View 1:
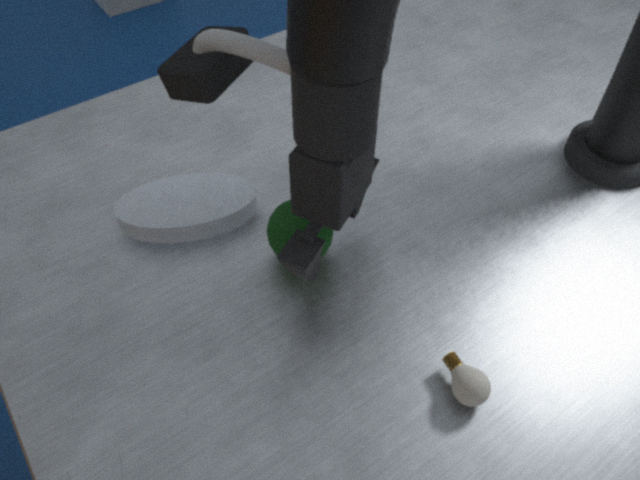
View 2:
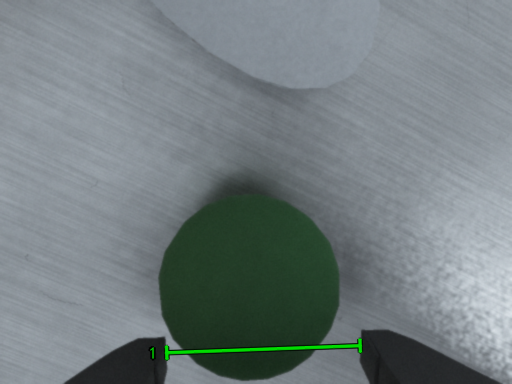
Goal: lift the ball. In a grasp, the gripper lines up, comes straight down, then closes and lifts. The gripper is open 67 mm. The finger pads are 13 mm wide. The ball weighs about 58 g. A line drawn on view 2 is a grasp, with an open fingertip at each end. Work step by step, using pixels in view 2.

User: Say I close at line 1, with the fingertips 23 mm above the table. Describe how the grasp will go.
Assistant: Open fingertips: [166, 352] and [360, 345]
Way in: clear.
The fingers overlap it by 25 mm from their tips.
They meet a corner or a slope.
That's too steep for friction to hold.
Answer: It slips out as the fingers close.
